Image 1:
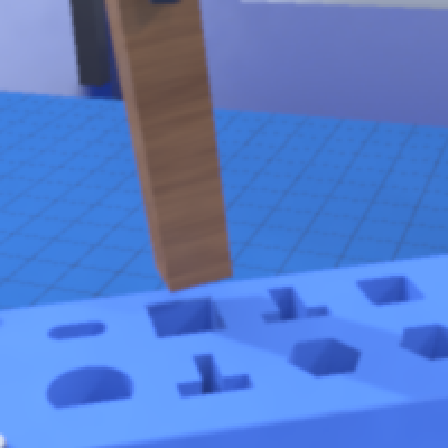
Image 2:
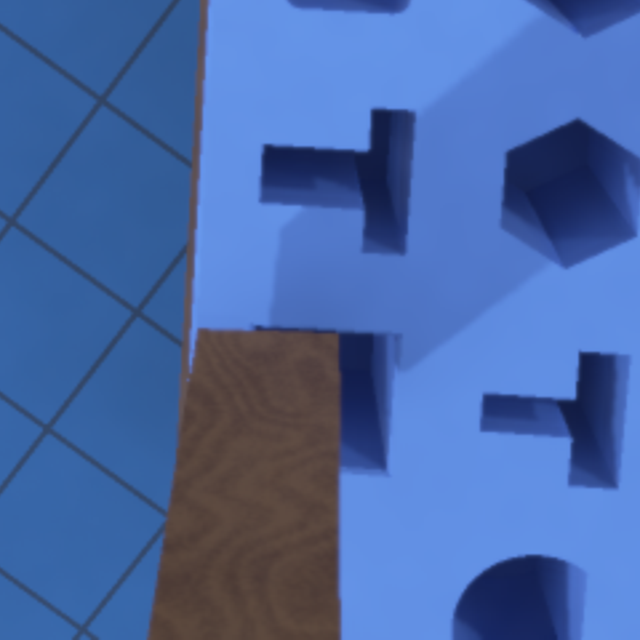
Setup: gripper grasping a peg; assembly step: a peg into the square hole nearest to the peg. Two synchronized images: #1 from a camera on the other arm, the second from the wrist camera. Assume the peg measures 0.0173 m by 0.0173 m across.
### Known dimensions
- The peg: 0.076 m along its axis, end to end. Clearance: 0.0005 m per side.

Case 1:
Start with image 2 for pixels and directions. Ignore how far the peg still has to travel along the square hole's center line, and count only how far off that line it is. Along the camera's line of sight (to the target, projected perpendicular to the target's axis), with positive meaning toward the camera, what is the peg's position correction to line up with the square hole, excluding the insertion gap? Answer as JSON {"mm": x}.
{"mm": -5}

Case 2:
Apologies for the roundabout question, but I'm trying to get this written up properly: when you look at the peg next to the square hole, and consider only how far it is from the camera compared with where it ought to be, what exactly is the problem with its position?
It's too close to the camera

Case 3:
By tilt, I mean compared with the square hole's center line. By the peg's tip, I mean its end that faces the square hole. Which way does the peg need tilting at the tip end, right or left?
Left

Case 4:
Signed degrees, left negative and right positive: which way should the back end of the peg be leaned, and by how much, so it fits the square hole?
+3°

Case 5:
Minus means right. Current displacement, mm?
7 mm

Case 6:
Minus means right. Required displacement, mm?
-7 mm

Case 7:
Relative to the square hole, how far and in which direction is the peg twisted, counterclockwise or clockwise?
It's twisted 3° counterclockwise.

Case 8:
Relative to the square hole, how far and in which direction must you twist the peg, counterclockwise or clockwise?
Twist it 3° clockwise.

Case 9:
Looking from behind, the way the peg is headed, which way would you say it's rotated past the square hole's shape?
Counterclockwise.

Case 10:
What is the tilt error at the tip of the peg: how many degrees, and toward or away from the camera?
7° toward the camera

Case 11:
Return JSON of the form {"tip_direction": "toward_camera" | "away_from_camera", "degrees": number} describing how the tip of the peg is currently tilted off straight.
{"tip_direction": "toward_camera", "degrees": 7}
